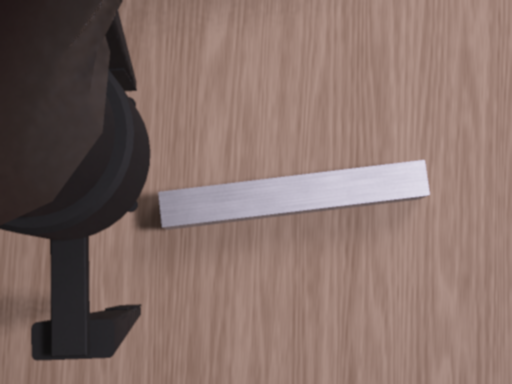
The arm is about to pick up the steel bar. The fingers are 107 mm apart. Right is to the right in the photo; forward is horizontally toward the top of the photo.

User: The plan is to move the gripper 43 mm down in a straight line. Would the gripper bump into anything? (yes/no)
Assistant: no
